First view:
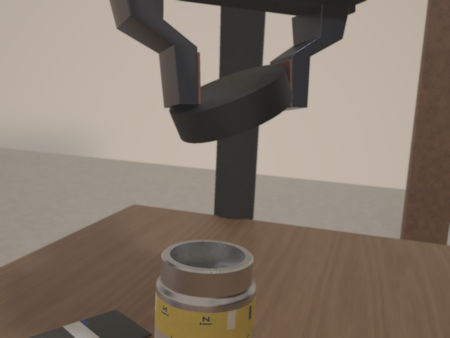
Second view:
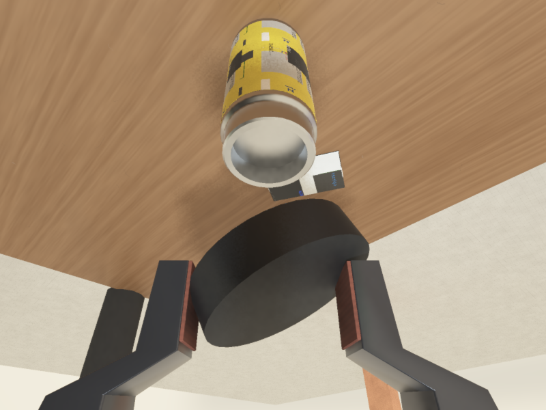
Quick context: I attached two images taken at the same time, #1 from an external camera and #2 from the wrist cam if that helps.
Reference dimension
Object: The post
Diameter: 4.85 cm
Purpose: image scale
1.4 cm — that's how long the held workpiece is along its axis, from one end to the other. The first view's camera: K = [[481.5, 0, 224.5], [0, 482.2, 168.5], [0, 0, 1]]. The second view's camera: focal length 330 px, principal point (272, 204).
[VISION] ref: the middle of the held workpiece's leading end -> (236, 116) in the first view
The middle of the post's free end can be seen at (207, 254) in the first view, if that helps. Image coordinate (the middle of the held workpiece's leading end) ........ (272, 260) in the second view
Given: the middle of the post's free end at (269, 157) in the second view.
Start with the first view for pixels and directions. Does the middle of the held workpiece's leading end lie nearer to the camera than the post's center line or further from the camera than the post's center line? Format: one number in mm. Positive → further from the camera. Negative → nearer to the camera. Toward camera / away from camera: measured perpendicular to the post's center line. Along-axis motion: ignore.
-21.0

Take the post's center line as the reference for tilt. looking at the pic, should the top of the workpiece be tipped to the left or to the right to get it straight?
right

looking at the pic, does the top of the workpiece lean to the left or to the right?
left

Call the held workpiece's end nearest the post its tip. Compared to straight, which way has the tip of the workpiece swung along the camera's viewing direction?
Away from the camera

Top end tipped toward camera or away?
toward

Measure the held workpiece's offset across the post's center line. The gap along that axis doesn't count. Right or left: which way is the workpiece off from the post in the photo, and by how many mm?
Right, 10.5 mm
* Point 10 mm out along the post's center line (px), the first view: (208, 235)
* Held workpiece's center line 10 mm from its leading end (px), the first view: (228, 95)
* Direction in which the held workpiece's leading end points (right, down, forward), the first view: [0.34, 0.87, 0.35]
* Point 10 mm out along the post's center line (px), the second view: (269, 170)
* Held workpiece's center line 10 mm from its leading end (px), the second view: (286, 286)
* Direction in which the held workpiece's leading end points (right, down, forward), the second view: [-0.45, -0.69, 0.56]
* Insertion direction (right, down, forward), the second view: [-0.02, -0.77, 0.63]
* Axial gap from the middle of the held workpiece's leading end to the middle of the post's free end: 74.1 mm
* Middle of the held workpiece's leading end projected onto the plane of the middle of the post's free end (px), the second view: (269, 119)
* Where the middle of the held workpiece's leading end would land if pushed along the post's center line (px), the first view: (227, 270)

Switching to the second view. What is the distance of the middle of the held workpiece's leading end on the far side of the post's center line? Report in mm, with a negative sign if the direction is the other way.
-23.4

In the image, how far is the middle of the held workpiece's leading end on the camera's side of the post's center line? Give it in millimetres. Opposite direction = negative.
23.4
